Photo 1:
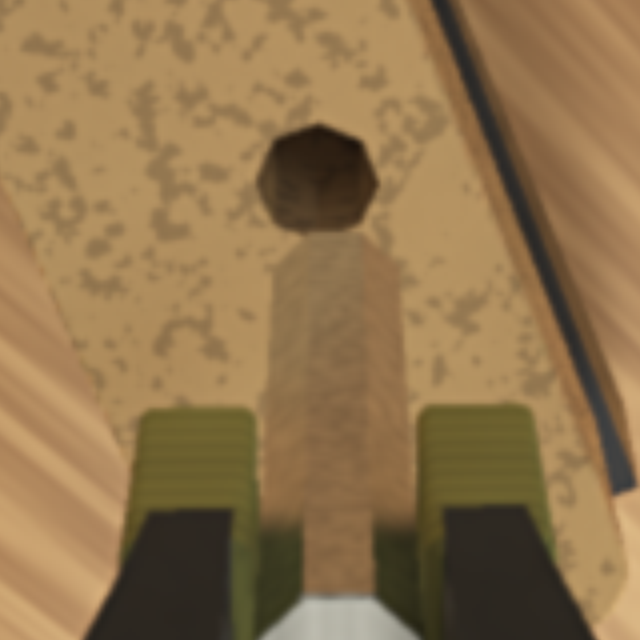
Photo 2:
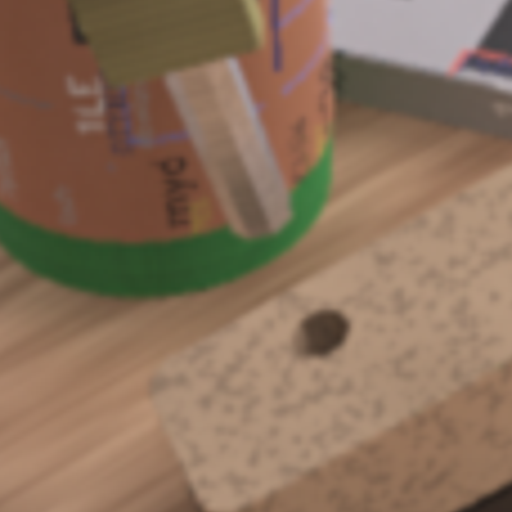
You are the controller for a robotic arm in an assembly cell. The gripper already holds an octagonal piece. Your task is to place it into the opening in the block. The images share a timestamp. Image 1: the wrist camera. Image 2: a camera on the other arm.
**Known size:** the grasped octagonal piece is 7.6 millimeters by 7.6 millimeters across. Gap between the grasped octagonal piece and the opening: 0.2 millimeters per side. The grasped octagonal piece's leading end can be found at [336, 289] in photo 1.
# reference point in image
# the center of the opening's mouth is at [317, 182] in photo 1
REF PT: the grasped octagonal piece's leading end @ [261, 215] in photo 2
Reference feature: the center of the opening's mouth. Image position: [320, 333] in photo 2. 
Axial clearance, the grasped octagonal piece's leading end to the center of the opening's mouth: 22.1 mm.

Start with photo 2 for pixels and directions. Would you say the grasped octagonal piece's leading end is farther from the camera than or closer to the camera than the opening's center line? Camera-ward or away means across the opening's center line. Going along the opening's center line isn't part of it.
farther
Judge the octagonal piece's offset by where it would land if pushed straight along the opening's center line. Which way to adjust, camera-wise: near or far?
Near.
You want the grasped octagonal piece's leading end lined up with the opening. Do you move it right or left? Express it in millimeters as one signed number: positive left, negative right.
0.0
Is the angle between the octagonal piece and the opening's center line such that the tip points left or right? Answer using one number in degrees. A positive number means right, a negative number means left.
-3
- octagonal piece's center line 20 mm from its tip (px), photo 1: [337, 438]
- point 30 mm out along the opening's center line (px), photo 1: [313, 345]
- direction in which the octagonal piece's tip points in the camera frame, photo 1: [-0.03, -0.30, 0.95]
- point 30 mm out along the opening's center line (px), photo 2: [243, 177]
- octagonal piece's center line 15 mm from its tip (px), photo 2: [224, 126]
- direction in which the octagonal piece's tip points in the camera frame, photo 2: [0.31, 0.50, 0.81]
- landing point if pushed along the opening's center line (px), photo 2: [316, 326]
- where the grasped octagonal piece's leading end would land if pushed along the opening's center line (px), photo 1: [336, 175]
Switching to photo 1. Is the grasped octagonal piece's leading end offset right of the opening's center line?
yes
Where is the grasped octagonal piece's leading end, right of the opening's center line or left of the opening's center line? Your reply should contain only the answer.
right
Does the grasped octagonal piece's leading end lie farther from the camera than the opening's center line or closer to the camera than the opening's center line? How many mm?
0.5 mm closer
